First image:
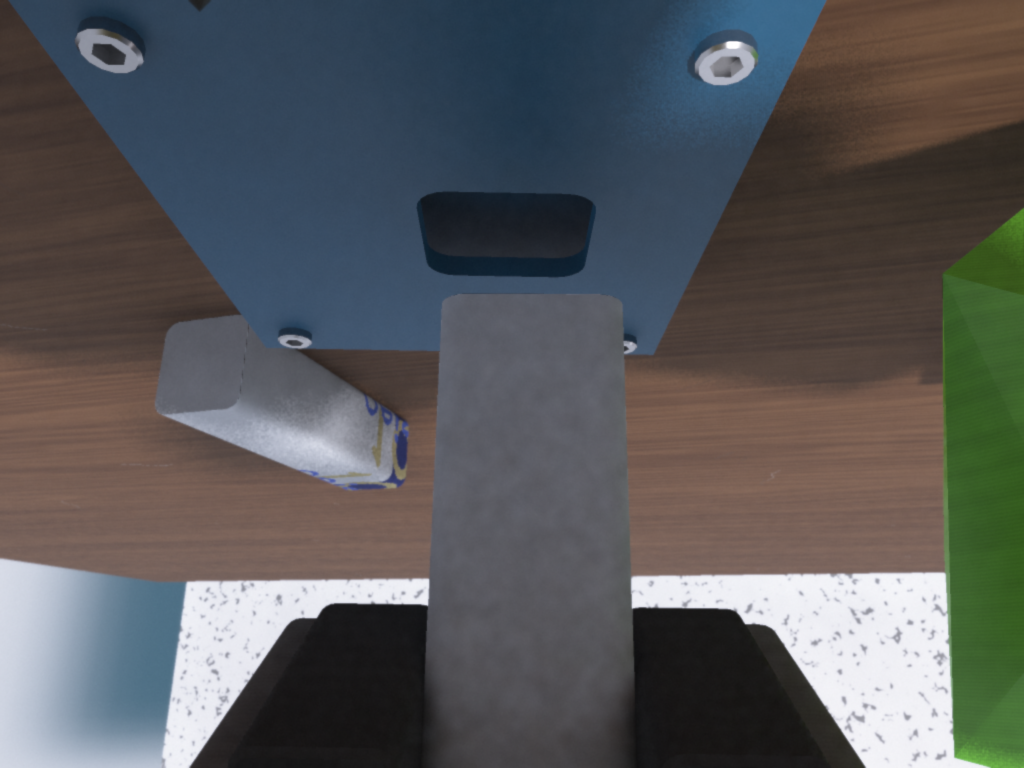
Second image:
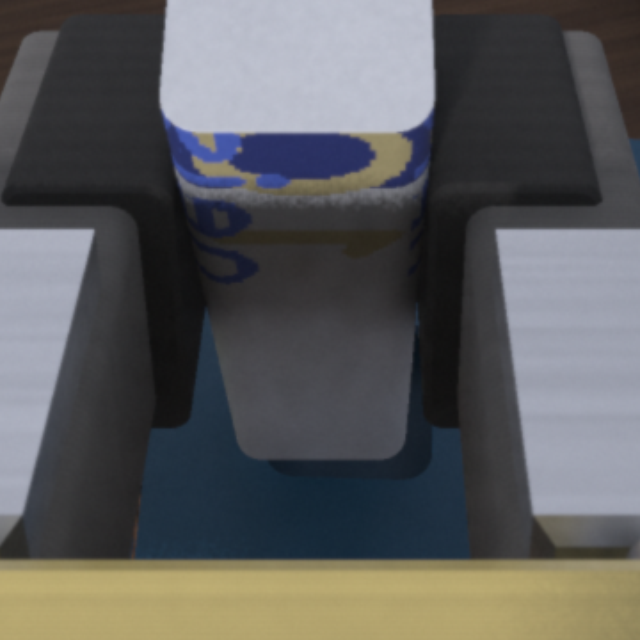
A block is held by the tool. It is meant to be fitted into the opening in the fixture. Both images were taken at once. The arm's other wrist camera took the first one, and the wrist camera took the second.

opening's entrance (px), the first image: (506, 238)
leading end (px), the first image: (531, 329)
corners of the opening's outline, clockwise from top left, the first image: (413, 190), (599, 194), (582, 277), (429, 275)
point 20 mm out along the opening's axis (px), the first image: (502, 420)
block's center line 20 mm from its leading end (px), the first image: (530, 534)
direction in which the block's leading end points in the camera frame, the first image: [0.01, -0.95, 0.33]
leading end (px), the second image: (321, 379)
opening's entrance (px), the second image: (350, 397)
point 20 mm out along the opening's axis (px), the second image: (349, 324)
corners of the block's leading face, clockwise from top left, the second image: (242, 303), (403, 303), (406, 459), (235, 459)
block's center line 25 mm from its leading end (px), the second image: (315, 273)
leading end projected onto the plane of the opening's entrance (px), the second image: (324, 417)
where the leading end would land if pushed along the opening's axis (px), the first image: (532, 228)

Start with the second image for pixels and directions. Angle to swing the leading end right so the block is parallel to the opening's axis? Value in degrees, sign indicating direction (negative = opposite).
0

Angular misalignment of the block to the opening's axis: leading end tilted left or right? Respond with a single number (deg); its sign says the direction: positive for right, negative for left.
0

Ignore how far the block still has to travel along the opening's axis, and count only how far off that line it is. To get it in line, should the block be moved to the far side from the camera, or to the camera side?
To the far side from the camera, 2.1 mm.

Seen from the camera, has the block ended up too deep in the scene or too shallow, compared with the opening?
Too shallow

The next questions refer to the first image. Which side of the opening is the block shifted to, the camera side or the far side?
The camera side, 2.3 mm.

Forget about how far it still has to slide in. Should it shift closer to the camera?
No

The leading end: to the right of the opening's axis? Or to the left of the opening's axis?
right

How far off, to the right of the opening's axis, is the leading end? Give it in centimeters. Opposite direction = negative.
0.27
